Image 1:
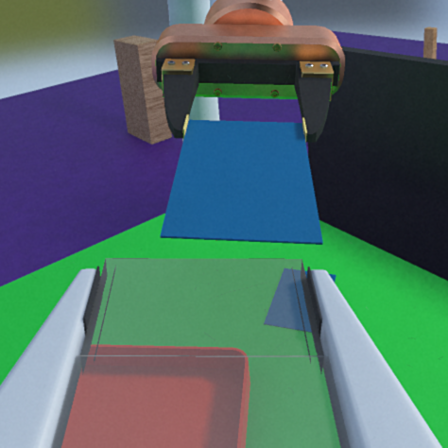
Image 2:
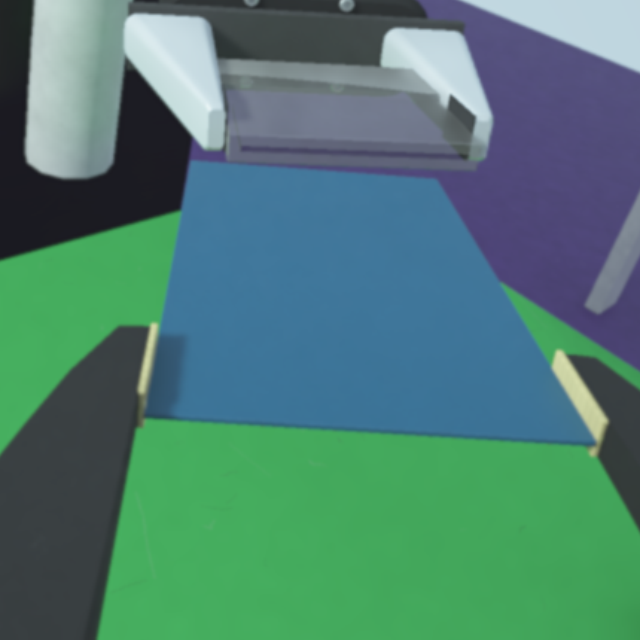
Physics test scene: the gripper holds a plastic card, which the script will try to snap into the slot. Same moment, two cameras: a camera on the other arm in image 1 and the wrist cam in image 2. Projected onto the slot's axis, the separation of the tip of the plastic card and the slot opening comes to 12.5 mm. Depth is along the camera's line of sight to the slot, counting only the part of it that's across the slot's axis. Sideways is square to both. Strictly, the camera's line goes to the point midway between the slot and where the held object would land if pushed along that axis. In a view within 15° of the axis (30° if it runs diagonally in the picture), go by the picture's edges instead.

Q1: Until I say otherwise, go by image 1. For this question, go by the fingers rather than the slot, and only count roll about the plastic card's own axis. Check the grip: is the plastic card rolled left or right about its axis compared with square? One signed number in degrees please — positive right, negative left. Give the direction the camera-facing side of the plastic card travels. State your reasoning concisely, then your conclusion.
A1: Across its tip, its midline runs from (164, 237) to (318, 244)
Square in the fingers, that would run from (164, 237) to (318, 244)
So it's rolled about 0°
Answer: 0
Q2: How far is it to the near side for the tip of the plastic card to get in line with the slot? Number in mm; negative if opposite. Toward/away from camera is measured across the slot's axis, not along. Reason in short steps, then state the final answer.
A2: Image 1: tip at (240, 240), slot at (204, 266)
Image 2: tip at (314, 171), slot at (356, 153)
Let g be the gap along the axis, d the offset away from image 1's camera, and s the offset to the right in image 1
s ≈ 12.0 mm
In image 1 it looks 8.4 mm out along the axis: 0.67 g - 0.74 d + 0.04 s = 8.4
In image 2 it looks -1.2 mm out along the axis: 0.4 g + 0.73 d - 0.56 s = -1.2
Solving: g = 12.6 mm, d = 0.7 mm
Answer: 0.7
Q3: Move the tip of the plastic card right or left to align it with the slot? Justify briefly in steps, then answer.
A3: Tip at (240, 240), slot at (204, 266)
Gap along the axis ≈ 12.5 mm
Pushed straight in, it lands at (242, 266)
Its miss has a component of 38.7 px right
Scale that way ≈ 3.22 px/mm
Offset = 38.7 / 3.22 = 12.0 mm
Answer: left
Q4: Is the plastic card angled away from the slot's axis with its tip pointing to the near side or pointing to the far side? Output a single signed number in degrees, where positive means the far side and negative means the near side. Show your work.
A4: Tip at (240, 240)
50 mm back along its center line: (243, 161)
If it were straight, that would be at (234, 162)
The difference has a component of 0.7 px to the near side
At about 2.06 px/mm, that's 0.7 / 2.06 = 0.3 mm
Its back end leans asin(0.3 / 50) = 0° that way
Answer: 0
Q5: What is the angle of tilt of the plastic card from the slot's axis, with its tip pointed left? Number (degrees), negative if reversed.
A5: 4
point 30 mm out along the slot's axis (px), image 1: (204, 208)
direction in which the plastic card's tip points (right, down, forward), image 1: [-0.07, 0.43, -0.90]
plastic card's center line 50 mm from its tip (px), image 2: (339, 282)
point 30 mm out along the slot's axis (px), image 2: (387, 205)
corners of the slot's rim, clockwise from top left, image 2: (244, 146), (465, 154), (464, 160), (244, 151)
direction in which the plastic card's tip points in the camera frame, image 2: [-0.01, -0.38, 0.92]
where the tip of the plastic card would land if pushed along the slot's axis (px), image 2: (305, 151)
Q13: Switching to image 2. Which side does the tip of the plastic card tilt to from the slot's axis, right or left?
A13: right
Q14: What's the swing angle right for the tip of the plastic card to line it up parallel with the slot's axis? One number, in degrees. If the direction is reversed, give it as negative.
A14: -3
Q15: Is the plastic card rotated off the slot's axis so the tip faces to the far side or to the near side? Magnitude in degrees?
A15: far side, 3°
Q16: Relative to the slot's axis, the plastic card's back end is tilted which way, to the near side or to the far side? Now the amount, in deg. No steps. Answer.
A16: near side, 3°
